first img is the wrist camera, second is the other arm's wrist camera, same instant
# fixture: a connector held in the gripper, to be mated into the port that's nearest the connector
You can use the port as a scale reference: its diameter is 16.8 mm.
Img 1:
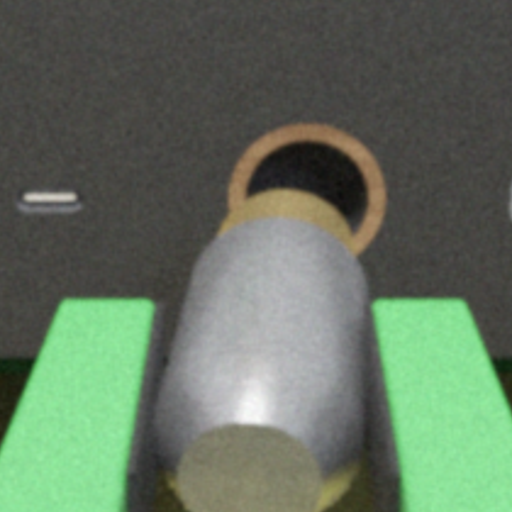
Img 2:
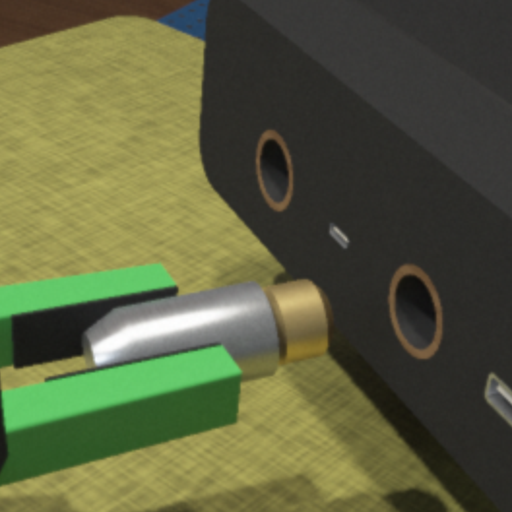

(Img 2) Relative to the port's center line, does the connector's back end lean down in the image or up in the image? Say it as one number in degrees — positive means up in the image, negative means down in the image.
-0.6

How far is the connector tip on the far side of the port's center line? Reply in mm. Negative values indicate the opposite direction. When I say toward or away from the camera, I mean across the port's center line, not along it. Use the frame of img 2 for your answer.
1.3

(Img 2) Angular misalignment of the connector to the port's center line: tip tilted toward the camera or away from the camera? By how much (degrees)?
6.5° toward

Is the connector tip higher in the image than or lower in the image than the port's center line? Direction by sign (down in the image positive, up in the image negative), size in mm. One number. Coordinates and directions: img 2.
-3.2

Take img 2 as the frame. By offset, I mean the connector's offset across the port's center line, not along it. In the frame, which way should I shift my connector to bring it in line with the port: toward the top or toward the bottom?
bottom
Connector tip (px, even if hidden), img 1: (287, 245)
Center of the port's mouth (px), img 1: (307, 199)
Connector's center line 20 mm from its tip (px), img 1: (274, 324)
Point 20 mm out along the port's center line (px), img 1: (311, 253)
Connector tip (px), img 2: (322, 315)
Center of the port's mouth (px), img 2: (415, 311)
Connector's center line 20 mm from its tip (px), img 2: (233, 334)
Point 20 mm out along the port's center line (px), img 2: (335, 328)
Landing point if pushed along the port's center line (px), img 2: (409, 298)
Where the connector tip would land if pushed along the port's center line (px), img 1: (284, 187)
